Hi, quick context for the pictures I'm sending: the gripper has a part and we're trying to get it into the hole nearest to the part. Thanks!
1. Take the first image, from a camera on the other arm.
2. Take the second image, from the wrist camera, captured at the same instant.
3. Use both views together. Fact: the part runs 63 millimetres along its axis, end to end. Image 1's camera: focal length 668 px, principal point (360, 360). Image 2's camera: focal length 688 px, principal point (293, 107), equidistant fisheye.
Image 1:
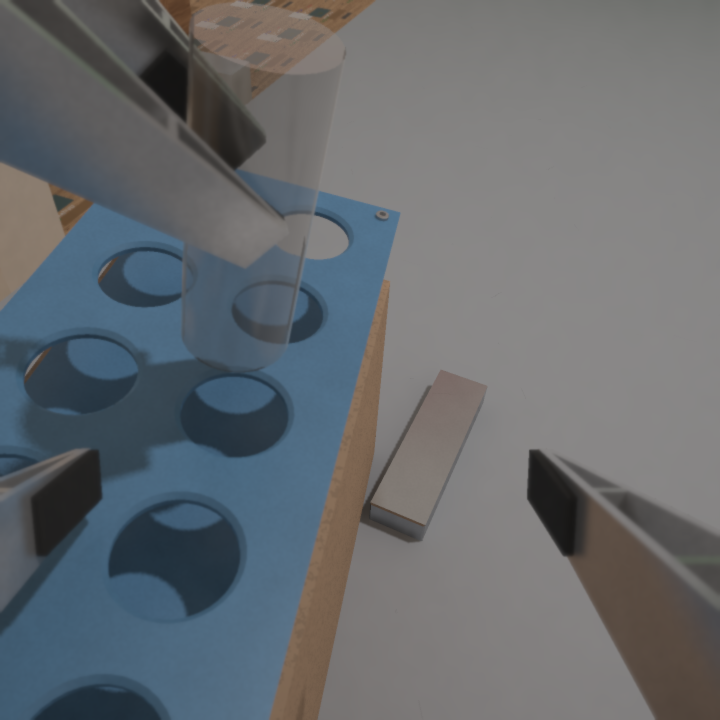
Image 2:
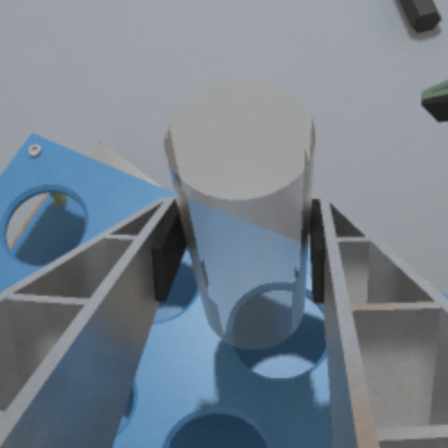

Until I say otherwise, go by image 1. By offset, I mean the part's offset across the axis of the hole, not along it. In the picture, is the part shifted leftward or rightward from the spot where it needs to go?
It's shifted leftward.
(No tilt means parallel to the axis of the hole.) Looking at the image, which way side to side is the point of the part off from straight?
Left
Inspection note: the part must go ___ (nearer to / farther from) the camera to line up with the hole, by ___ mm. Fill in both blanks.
Nearer to, 5 mm
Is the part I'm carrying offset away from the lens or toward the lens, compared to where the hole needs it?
It's offset away from the lens.
